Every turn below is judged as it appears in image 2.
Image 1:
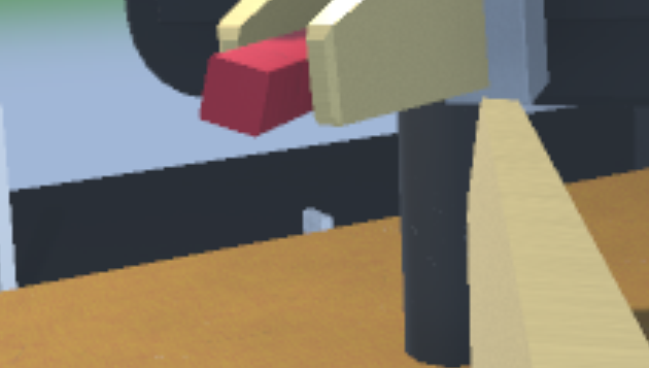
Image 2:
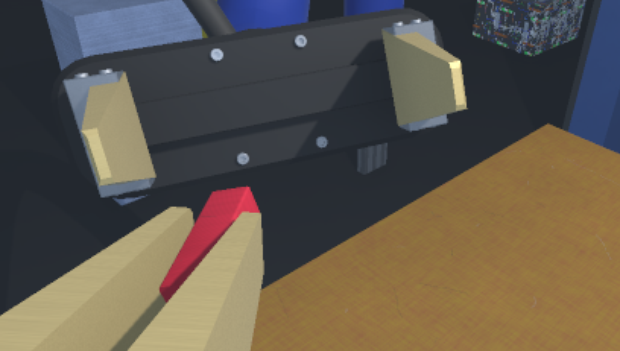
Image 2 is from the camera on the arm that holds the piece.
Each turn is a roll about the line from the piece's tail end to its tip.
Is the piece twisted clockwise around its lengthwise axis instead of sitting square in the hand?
No
